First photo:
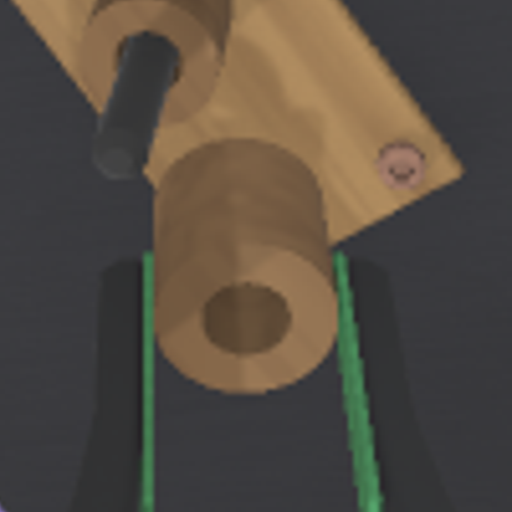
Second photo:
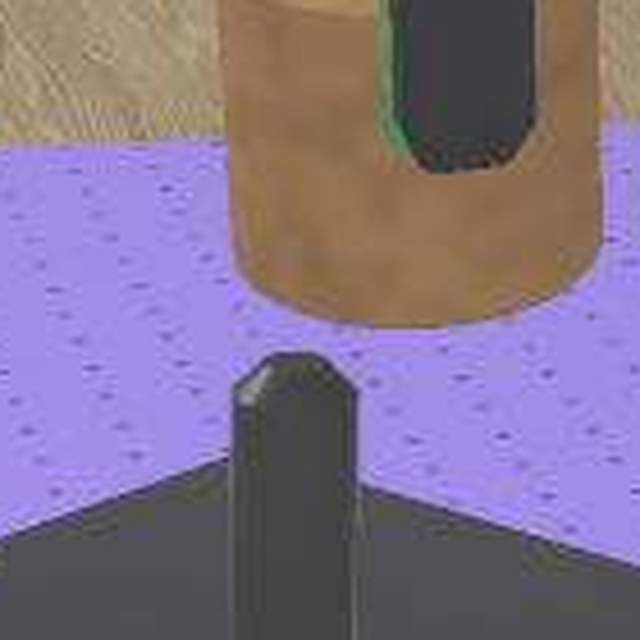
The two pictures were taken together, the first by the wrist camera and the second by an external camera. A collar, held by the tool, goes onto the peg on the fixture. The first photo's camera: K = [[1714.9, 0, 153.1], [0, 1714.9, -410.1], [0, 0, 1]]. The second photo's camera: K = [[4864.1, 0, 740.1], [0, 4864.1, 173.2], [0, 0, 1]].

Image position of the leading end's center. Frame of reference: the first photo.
(238, 206)

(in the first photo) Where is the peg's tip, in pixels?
(117, 162)

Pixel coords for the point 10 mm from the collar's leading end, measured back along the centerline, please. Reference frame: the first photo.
(243, 280)

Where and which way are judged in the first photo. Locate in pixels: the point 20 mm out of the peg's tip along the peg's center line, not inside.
(79, 282)

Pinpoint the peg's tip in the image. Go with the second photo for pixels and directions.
(295, 361)

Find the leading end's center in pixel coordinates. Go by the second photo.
(418, 246)

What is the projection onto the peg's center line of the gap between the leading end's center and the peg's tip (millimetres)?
9.6 mm

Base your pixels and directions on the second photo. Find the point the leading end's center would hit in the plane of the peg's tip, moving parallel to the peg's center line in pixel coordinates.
(413, 451)

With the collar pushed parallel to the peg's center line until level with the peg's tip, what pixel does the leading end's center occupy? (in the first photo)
(248, 152)

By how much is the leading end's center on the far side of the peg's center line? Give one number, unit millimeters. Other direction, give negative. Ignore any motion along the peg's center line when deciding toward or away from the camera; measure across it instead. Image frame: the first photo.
-5.3

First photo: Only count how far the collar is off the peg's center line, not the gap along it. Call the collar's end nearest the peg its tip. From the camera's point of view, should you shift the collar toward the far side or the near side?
The far side

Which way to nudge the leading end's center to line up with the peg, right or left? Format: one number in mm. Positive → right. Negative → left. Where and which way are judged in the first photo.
-12.8

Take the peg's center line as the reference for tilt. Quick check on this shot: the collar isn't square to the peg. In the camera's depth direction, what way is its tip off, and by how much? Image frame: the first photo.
Toward the camera, 4°

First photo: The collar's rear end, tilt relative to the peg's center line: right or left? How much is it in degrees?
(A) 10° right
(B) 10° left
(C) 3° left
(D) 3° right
A

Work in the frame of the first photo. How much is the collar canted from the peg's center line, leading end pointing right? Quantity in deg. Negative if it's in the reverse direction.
-10
